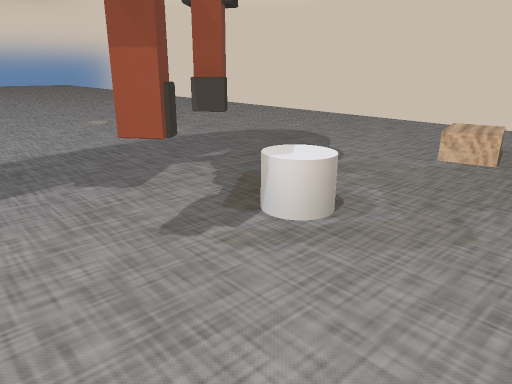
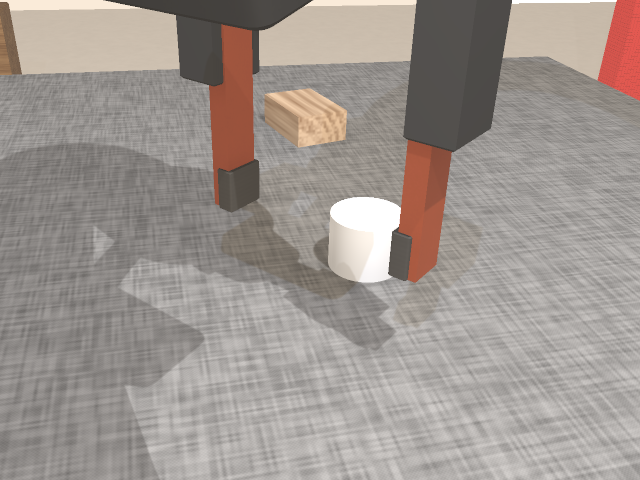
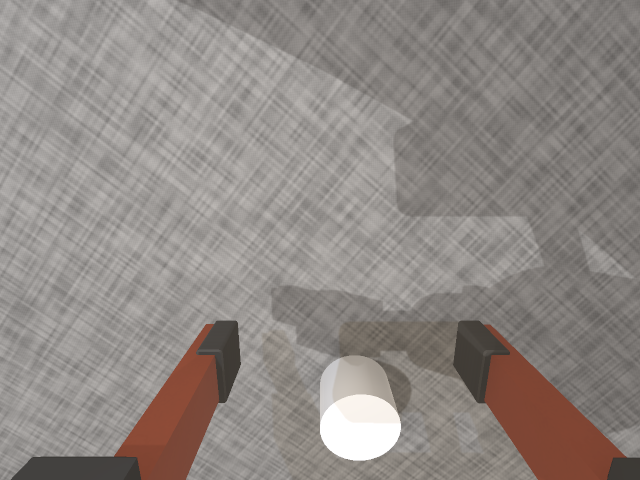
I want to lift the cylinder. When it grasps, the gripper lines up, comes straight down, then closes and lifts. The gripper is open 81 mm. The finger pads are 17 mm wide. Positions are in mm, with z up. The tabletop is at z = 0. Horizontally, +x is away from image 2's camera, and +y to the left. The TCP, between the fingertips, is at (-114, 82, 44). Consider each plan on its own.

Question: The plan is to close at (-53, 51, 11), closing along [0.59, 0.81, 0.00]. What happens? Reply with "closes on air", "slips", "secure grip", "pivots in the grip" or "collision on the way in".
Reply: secure grip

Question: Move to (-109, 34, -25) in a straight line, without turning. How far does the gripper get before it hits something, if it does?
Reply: About 54 mm

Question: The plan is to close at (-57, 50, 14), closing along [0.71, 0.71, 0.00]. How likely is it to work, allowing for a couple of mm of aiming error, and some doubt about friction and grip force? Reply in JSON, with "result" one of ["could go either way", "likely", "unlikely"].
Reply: {"result": "likely"}

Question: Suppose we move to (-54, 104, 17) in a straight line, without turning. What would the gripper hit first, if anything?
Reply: The cylinder

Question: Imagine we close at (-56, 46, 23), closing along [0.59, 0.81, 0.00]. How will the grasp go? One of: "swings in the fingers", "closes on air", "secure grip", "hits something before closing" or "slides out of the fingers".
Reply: secure grip

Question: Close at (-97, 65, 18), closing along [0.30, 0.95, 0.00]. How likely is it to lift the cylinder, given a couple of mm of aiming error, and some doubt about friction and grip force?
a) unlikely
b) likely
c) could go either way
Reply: a

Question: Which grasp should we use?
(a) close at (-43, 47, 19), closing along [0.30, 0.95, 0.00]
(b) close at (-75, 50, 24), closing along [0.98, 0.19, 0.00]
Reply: (b)

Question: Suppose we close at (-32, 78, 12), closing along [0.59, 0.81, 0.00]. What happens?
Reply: A finger hits the cylinder on the way in.

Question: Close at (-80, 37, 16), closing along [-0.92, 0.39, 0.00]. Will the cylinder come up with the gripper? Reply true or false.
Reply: false

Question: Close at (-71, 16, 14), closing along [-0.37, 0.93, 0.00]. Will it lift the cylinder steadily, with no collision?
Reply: No
